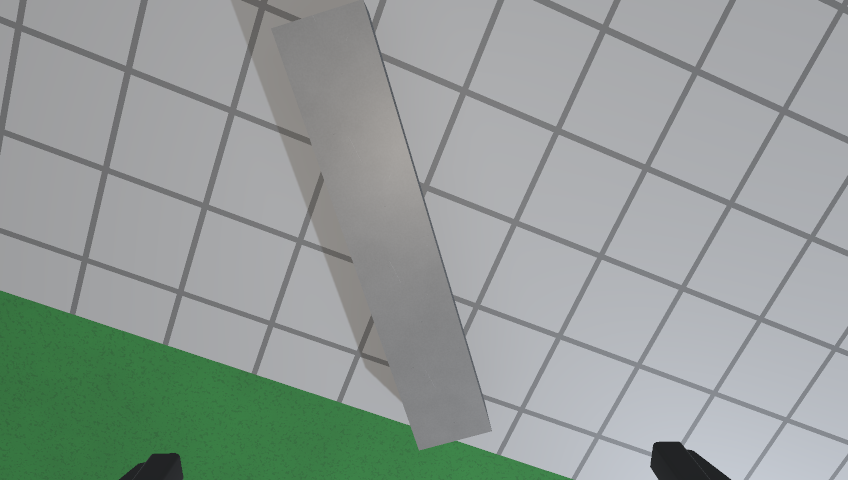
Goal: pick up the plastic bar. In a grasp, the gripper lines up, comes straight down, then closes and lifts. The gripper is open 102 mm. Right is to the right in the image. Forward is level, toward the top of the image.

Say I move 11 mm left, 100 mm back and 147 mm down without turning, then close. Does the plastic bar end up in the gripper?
No
